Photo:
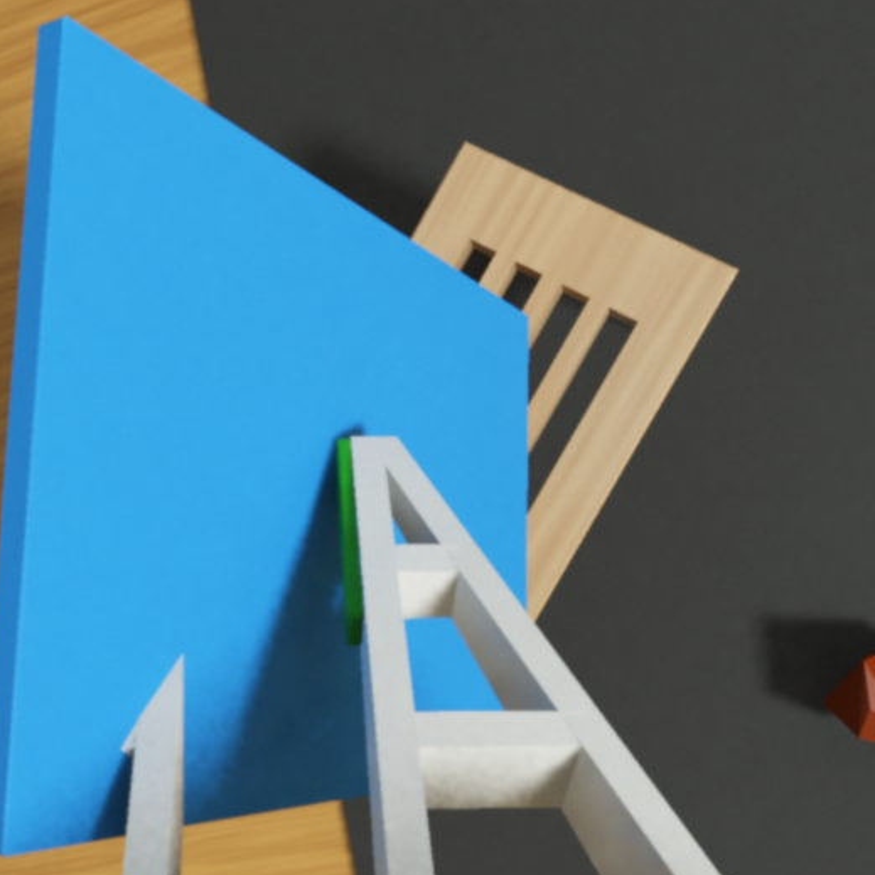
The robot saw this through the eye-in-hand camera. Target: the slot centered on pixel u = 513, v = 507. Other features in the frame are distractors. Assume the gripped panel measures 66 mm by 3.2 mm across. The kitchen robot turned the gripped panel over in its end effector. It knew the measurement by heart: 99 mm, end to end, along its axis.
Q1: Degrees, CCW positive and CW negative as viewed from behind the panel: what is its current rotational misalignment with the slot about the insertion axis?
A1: 30°
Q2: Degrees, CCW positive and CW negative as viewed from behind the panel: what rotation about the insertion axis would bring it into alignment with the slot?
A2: -30°
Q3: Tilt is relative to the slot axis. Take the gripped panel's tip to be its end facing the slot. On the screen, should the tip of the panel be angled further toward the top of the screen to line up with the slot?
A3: Yes
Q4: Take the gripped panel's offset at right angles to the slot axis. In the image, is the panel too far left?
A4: No
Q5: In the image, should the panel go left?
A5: Yes
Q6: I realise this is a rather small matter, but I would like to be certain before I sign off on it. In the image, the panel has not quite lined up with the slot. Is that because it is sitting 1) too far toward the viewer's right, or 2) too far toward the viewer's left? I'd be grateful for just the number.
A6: 1
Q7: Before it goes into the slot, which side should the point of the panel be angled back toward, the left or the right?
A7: It should be angled back toward the left.
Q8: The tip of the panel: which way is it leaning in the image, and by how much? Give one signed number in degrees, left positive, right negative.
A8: -19°
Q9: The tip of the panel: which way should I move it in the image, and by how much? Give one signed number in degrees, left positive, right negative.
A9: 19°
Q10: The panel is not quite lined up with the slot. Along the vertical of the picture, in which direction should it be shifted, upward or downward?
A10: Upward
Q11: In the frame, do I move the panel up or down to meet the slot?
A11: up
